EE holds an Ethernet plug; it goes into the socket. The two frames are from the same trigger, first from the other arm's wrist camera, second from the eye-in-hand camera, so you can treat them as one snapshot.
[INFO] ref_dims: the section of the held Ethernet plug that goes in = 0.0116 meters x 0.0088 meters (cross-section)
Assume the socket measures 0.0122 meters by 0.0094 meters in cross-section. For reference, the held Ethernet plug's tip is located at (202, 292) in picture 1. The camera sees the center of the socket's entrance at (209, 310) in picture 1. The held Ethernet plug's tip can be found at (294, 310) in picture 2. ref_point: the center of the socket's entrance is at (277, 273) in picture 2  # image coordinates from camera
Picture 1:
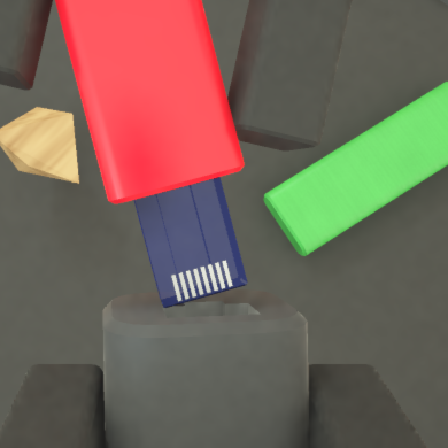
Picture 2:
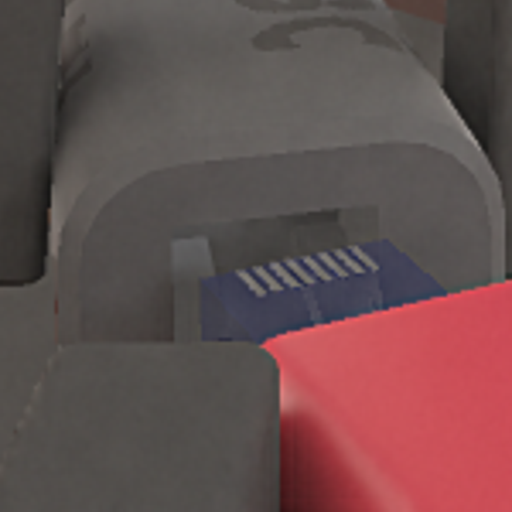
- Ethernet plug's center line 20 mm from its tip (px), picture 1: (165, 150)
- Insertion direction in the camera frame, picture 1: [0.02, 1.00, 0.00]
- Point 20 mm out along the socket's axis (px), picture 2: (331, 441)
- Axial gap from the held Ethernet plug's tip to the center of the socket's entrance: 2.2 mm
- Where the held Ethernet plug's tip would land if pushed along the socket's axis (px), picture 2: (289, 294)
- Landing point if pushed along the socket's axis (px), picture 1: (203, 308)

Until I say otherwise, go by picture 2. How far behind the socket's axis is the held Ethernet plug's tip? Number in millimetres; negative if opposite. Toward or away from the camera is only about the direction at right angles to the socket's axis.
1.5

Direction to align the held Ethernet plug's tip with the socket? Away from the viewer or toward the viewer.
Toward

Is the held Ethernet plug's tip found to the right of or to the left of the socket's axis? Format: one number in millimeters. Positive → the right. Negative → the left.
0.3

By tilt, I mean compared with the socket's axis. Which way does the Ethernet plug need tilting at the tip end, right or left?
Right

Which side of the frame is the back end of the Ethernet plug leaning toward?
Right
